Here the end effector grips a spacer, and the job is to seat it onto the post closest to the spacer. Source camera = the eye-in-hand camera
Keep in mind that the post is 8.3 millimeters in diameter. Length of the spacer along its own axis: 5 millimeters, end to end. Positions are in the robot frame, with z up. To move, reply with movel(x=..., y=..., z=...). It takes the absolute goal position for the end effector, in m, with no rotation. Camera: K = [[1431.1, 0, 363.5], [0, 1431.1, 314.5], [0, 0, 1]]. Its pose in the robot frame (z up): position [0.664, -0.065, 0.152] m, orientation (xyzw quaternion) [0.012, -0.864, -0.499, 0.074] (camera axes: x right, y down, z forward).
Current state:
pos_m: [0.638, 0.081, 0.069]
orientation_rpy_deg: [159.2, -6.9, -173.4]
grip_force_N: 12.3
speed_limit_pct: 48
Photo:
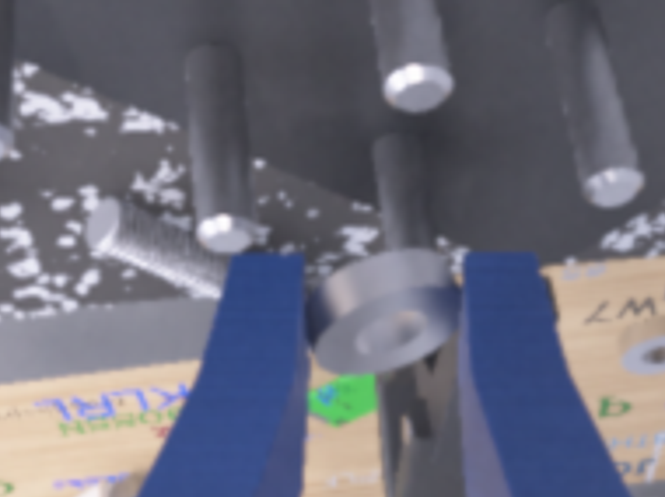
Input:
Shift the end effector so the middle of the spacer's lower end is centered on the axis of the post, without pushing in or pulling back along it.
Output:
movel(x=0.631, y=0.072, z=0.069)
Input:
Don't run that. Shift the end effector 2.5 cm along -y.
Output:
movel(x=0.638, y=0.056, z=0.069)
